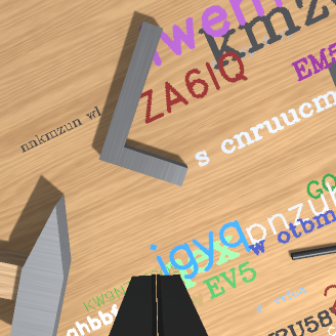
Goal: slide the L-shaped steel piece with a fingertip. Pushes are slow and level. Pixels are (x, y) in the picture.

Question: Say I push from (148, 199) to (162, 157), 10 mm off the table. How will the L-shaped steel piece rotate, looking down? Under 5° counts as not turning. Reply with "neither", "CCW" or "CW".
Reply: CCW
